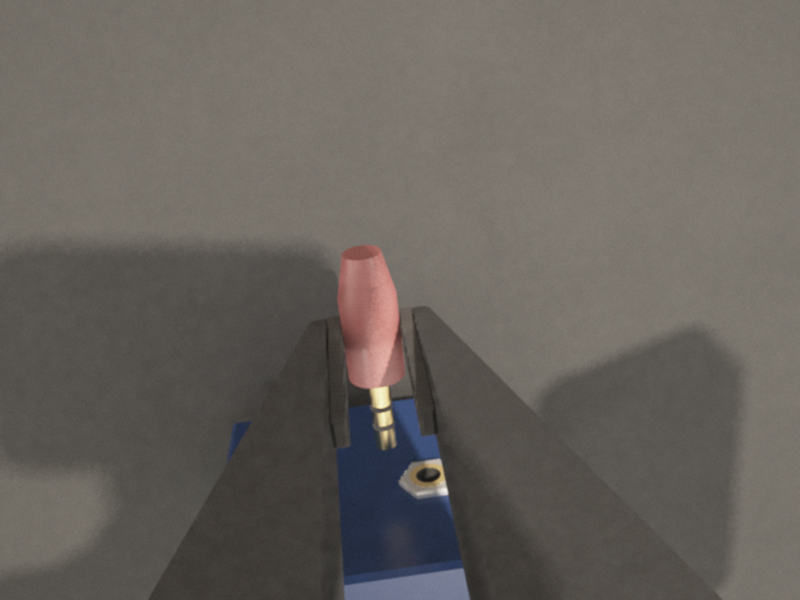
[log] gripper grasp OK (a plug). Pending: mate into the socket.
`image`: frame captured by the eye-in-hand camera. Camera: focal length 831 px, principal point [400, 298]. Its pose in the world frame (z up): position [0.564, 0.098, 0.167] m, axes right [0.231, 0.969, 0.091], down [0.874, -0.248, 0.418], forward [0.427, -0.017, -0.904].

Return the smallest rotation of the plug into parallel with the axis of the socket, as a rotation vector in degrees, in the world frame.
[0, 0, 0]

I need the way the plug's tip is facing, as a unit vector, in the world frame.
[0.99, -0.13, 0.00]

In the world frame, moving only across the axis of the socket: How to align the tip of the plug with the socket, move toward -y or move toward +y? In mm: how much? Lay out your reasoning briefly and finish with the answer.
Move to the right ≈ 6.4 mm, along [0.13, 0.99, 0.03]
Move away from the viewer ≈ 0.2 mm, along [0.00, 0.03, -1.00]
y: 6.4 × 0.99 + 0.2 × 0.03 = 6.3 mm
So: 6.3 mm +y

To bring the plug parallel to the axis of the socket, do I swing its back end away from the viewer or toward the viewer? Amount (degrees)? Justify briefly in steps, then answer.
Tip at [386, 446]
30 mm back along its center line: [365, 282]
If it were straight, that would be at [365, 282]
The difference has a component of 0.0 px away from the viewer
At about 2.69 px/mm, that's 0.0 / 2.69 = 0.0 mm
Its back end leans asin(0.0 / 30) = 0° that way
So: 0°

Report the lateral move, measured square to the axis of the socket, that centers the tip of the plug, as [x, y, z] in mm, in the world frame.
[0.8, 6.3, 0.0]

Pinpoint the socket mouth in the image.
[428, 475]

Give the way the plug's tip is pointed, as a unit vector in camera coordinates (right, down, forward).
[0.10, 0.90, 0.43]

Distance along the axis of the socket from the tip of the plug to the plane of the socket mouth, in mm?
7.0 mm

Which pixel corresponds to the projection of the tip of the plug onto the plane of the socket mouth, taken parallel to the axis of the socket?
[391, 480]
